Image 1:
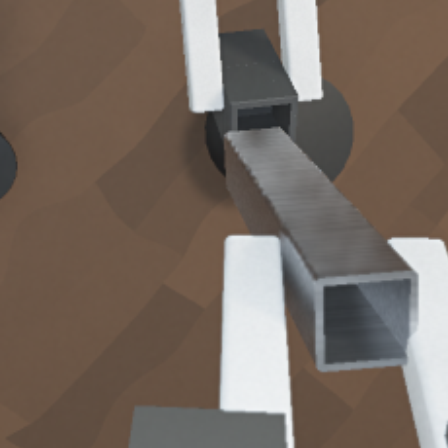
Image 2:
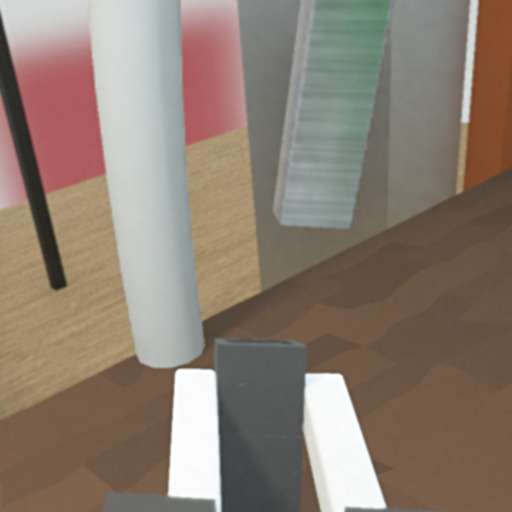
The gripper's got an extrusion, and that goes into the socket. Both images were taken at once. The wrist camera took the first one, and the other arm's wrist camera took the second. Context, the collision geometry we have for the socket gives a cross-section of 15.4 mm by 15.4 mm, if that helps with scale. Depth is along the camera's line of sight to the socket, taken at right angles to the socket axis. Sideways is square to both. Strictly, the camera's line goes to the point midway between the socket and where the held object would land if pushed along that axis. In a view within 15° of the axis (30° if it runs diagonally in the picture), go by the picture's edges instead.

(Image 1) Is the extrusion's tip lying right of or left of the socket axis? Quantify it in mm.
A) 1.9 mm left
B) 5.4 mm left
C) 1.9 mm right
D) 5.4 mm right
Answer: B
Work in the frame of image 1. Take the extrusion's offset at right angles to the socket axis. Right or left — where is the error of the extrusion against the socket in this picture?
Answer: Left
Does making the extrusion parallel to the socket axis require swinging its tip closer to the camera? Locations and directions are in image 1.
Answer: yes
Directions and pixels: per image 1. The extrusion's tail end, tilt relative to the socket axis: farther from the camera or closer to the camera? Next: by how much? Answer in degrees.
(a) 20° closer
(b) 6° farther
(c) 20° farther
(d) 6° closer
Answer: a
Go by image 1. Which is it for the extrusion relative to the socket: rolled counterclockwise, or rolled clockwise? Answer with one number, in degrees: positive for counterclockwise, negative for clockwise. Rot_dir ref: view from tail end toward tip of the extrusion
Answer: 0
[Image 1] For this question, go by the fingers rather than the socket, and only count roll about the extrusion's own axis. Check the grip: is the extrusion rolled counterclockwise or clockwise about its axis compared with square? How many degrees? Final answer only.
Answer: 3° counterclockwise
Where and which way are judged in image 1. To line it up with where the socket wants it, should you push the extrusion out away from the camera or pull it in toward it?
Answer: Push out
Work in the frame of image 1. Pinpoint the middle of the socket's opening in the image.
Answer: (263, 129)
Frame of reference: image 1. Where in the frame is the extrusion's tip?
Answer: (254, 158)
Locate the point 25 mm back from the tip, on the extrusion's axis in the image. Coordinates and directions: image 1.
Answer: (272, 185)
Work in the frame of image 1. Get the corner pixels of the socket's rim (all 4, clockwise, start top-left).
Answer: (237, 109), (291, 103), (288, 147), (236, 153)
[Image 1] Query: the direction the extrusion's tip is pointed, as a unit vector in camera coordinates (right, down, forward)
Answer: [-0.01, -0.29, 0.96]
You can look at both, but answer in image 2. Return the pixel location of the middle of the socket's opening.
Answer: (257, 341)
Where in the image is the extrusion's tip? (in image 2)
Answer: (310, 218)
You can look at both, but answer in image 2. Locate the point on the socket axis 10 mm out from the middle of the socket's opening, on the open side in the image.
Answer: (258, 300)
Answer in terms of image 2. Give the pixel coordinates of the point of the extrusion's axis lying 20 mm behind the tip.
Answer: (325, 123)
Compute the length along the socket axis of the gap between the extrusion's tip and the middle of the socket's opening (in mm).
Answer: 28.1
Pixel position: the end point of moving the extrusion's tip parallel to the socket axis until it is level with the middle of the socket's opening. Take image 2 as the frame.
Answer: (305, 345)
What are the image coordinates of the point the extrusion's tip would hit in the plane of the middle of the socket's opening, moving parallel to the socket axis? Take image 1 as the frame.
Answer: (231, 102)
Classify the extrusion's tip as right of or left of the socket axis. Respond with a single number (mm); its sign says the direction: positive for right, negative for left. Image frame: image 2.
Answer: 10.8
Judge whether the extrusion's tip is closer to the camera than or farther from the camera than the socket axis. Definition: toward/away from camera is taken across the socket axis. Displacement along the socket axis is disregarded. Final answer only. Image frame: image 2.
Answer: closer
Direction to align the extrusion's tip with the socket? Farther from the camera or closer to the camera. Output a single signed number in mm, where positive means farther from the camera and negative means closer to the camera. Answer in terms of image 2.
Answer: 8.8
